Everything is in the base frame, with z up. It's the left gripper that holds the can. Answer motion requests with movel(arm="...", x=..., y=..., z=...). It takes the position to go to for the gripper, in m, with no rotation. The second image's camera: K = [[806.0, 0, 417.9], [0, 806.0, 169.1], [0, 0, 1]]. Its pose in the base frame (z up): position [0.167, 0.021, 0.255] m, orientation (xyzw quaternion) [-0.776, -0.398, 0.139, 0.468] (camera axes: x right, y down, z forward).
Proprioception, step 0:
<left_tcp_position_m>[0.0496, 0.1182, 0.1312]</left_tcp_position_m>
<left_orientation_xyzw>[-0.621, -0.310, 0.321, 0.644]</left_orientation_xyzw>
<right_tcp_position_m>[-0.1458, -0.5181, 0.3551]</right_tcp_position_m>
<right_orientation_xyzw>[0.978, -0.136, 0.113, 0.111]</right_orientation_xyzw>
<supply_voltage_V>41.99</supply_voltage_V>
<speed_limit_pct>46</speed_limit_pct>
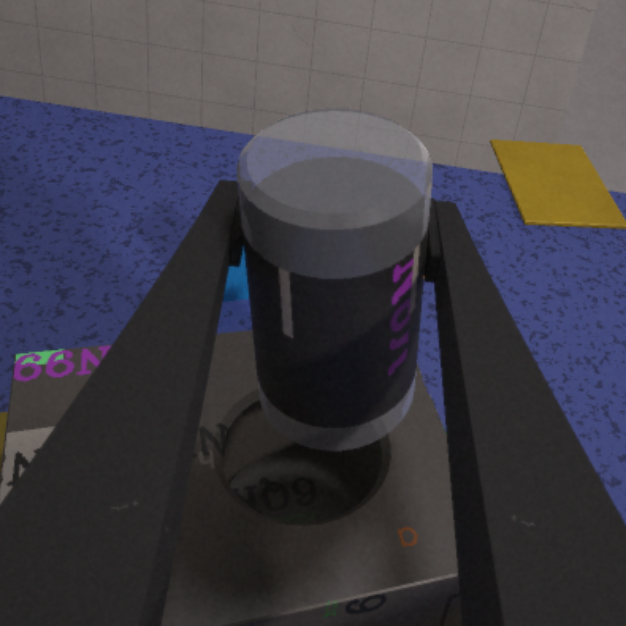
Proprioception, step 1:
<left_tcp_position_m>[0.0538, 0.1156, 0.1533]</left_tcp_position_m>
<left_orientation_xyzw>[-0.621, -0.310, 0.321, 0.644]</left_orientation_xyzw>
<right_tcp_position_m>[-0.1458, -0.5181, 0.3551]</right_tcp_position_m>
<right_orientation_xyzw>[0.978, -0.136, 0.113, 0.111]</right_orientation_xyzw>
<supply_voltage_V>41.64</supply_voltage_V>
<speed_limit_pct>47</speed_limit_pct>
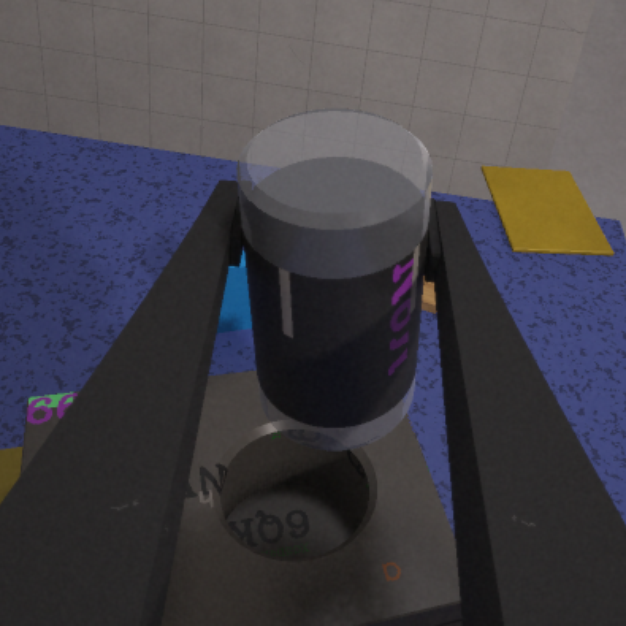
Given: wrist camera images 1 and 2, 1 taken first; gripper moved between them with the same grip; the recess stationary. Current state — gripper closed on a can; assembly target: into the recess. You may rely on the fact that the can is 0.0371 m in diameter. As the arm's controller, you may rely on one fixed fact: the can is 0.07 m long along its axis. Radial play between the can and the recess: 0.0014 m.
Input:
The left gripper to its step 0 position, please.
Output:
movel(arm="left", x=0.0496, y=0.1182, z=0.1312)
